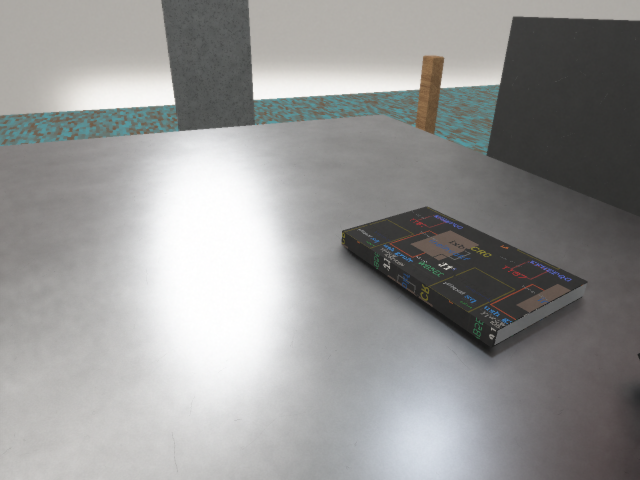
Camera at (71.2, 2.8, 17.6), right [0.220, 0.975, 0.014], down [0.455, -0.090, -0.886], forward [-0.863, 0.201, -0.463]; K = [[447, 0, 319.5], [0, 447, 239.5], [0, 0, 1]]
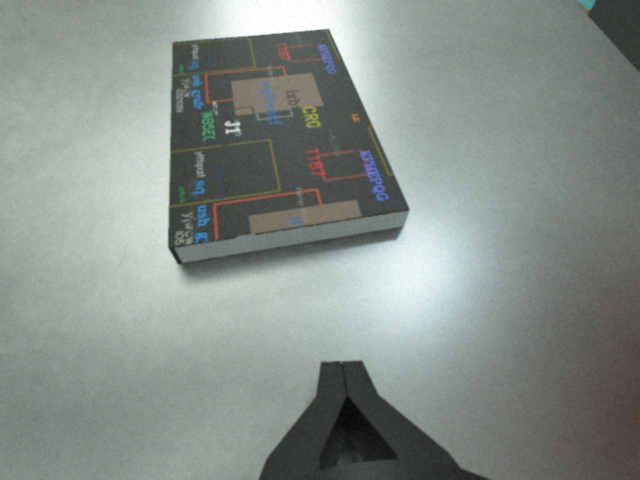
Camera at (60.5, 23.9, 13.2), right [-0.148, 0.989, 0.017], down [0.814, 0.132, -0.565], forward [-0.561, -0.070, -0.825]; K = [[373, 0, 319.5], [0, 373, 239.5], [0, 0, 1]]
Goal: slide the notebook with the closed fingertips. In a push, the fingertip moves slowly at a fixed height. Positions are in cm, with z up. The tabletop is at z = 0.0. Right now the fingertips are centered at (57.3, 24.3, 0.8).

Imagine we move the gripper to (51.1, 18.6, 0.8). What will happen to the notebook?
It slides, and turns clockwise by about 10° (seen from above).

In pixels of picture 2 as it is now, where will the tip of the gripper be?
(224, 207)

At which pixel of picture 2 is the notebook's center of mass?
(270, 120)

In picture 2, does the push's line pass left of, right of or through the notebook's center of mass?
Left of it
